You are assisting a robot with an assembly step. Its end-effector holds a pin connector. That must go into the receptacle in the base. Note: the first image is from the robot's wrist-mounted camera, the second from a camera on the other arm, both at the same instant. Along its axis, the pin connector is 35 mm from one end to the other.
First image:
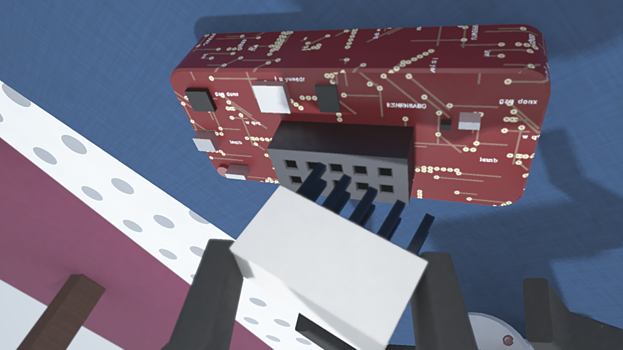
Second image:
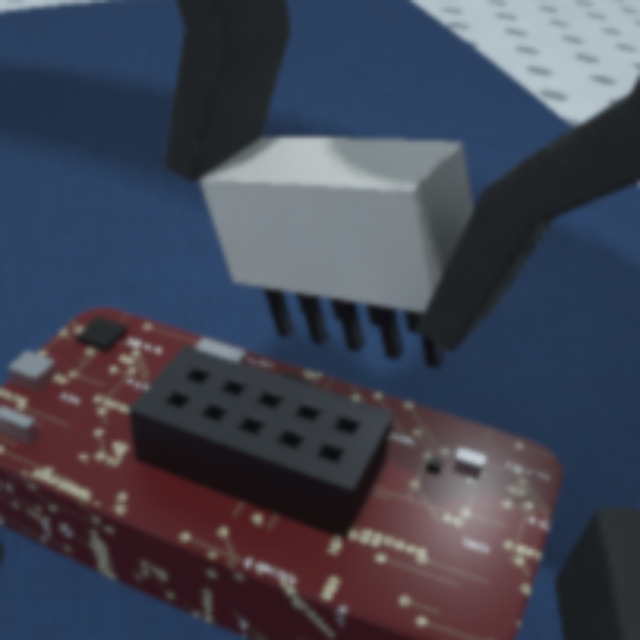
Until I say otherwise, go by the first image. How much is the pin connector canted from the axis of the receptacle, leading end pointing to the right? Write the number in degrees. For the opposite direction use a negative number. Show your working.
Leading end at (372, 198)
30 mm back along its center line: (314, 288)
If it were straight, that would be at (347, 297)
The difference has a component of 33.3 px to the left
At about 4.26 px/mm, that's 33.3 / 4.26 = 7.8 mm
Its back end leans asin(7.8 / 30) = 15° that way, so its leading end points to the right
So: 15
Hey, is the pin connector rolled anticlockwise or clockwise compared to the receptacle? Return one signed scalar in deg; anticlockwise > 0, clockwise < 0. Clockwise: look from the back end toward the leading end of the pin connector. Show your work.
Across its leading end, its midline runs from (319, 172) to (431, 226)
Matched to the receptacle, that would run from (320, 179) to (432, 220)
So it's rolled about 11° clockwise
So: -11
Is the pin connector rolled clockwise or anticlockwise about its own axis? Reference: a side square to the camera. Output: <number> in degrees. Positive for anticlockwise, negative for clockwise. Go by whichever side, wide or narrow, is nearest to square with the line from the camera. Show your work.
Across its leading end, its midline runs from (319, 172) to (431, 226)
Square to the camera, that would run from (320, 165) to (427, 232)
So it's rolled about 13° anticlockwise
So: 13
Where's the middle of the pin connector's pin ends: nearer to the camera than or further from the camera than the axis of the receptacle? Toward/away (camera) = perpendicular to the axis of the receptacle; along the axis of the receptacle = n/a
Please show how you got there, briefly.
The first image: leading end at (372, 198), receptacle at (337, 176)
The second image: leading end at (368, 334), receptacle at (261, 410)
Let g be the gap along the axis, d the offset away from the first image's camera, and s the offset to the right in the first image
s ≈ 11.8 mm
In the first image it looks 2.5 mm out along the axis: 0.78 g + 0.63 d - 0.03 s = 2.5
In the second image it looks 14.1 mm out along the axis: 0.73 g - 0.51 d - 0.46 s = 14.1
Solving: g = 16.0 mm, d = -15.3 mm
So: Nearer
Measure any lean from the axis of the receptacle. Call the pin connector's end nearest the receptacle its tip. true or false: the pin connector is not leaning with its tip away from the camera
true
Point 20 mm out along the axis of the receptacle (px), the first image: (321, 225)
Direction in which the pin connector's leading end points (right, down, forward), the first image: [0.54, -0.70, 0.47]
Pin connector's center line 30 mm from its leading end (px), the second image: (331, 186)
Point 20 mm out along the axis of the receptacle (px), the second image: (262, 327)
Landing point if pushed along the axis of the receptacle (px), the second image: (360, 400)
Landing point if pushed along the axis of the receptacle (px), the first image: (383, 156)
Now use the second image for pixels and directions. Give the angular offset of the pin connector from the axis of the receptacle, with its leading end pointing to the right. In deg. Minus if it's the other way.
16
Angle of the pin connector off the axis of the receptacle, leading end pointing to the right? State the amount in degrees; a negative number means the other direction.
16
